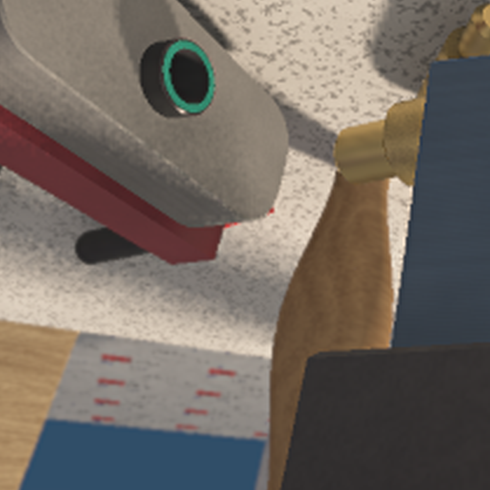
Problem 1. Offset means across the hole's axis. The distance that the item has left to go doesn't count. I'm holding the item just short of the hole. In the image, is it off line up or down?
down

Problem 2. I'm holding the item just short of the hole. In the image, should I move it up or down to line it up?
up

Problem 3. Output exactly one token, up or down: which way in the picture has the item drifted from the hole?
down

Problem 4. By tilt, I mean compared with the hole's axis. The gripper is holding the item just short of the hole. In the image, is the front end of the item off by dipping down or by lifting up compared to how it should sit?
down

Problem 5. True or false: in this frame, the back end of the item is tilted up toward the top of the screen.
True

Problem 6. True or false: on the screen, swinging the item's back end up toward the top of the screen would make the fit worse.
True

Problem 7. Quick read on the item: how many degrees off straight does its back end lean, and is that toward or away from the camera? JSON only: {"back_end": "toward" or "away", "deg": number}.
{"back_end": "toward", "deg": 6}

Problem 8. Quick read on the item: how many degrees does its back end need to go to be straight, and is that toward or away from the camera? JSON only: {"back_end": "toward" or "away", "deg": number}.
{"back_end": "away", "deg": 6}

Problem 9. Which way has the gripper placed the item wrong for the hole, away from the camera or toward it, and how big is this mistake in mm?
Toward the camera, 2.5 mm.

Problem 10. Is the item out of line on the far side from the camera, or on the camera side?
On the camera side, 2.5 mm.
